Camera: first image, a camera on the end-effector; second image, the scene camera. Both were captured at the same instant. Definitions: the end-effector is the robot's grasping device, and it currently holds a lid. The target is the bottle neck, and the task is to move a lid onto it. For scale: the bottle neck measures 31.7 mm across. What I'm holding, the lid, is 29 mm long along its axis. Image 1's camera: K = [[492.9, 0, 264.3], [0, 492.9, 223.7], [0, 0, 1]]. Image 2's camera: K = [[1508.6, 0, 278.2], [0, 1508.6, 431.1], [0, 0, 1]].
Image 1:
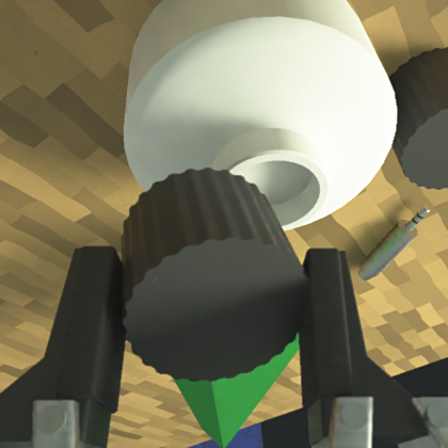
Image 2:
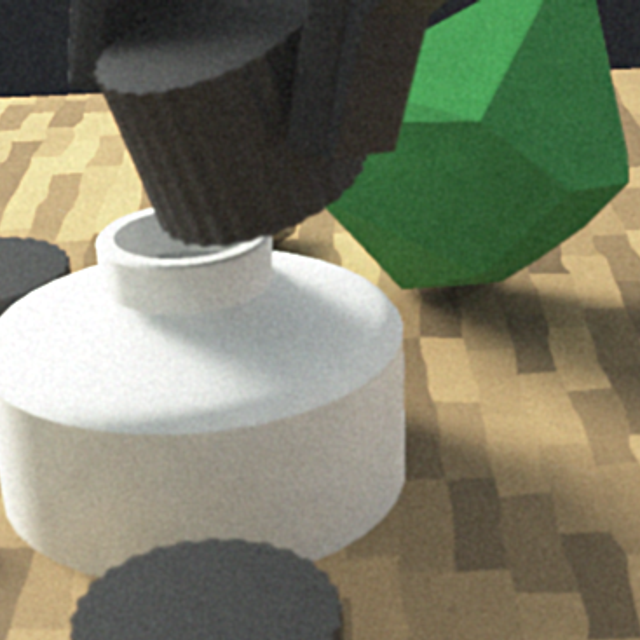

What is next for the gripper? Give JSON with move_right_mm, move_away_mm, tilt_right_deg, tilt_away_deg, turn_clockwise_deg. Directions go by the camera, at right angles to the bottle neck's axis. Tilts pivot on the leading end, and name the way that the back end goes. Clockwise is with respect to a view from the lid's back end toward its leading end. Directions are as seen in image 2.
{"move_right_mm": -14.3, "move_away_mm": 13.0, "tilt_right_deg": 16, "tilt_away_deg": 8, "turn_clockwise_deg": 0}
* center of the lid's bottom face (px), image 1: [201, 237]
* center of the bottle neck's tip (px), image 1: [272, 196]
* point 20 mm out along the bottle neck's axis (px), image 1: [283, 256]
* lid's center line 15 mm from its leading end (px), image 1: [210, 274]
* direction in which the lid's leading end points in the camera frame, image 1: [-0.25, -0.53, 0.81]
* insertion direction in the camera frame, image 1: [-0.12, -0.76, 0.64]
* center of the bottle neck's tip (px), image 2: [183, 232]
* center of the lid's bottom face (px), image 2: [261, 183]
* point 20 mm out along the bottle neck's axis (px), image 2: [174, 125]
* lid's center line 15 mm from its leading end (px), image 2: [232, 106]
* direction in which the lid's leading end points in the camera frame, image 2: [0.32, 0.75, 0.58]
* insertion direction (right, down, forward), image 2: [0.05, 0.88, 0.48]
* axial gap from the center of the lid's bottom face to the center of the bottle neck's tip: 12.8 mm
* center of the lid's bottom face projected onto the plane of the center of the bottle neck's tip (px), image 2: [265, 253]
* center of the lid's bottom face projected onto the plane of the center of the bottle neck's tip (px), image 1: [199, 199]
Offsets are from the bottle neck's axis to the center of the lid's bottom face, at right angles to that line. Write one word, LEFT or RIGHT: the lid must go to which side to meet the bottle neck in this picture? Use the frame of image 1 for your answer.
RIGHT
